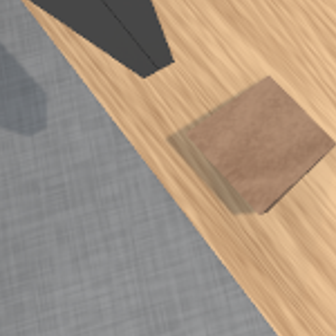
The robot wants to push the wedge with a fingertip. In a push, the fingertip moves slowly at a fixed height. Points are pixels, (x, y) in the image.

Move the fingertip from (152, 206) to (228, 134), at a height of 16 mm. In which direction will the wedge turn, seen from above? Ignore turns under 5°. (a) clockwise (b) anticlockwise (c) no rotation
a
